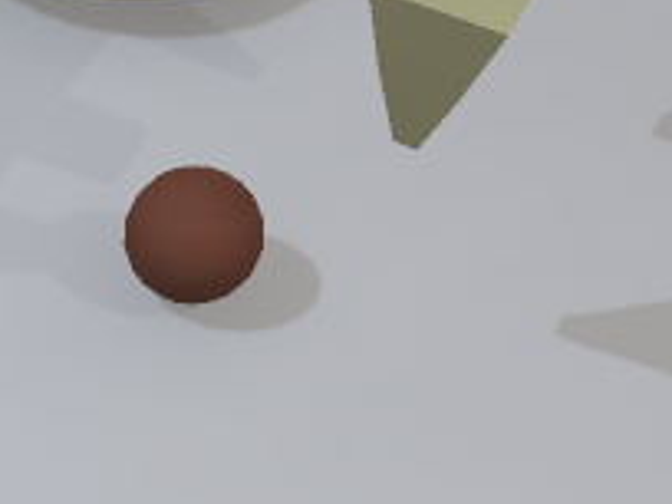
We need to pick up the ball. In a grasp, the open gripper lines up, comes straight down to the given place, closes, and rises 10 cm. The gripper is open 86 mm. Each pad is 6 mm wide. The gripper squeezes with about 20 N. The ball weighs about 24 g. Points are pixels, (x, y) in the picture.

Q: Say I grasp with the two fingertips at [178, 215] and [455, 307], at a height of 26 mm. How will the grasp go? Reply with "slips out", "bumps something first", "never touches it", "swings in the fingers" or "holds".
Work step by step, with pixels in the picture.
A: Way in: a finger hits the ball at [182, 184].
Answer: bumps something first
